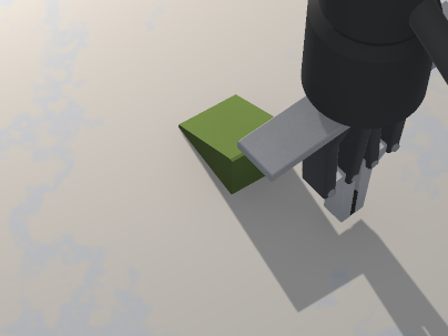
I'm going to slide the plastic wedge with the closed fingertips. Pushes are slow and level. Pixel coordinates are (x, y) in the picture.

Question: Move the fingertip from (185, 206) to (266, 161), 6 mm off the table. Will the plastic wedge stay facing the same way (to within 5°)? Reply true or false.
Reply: false

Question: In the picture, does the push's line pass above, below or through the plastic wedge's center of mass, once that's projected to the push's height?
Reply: Below it

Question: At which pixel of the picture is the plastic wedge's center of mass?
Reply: (241, 142)
